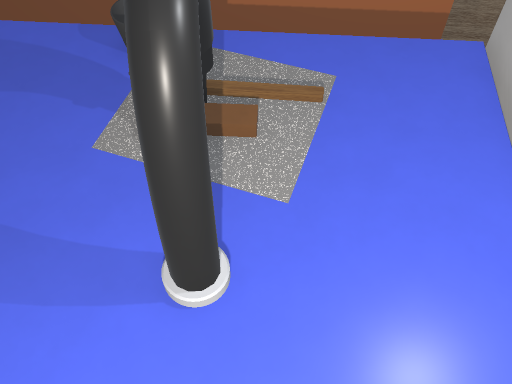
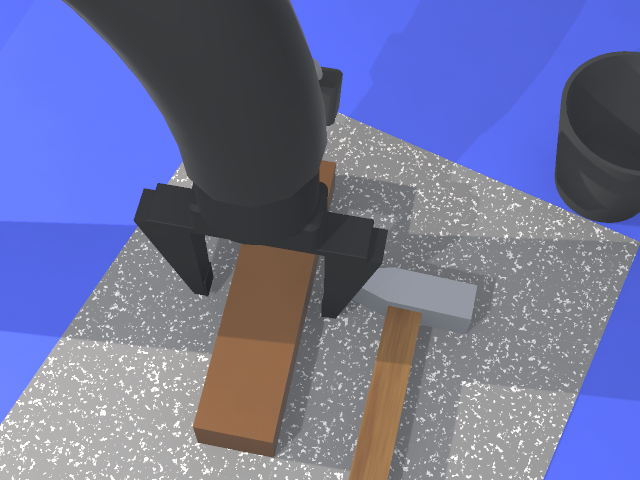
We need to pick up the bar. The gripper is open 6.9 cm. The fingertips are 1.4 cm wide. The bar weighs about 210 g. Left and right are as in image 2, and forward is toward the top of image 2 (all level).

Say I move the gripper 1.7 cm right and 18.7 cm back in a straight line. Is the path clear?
No
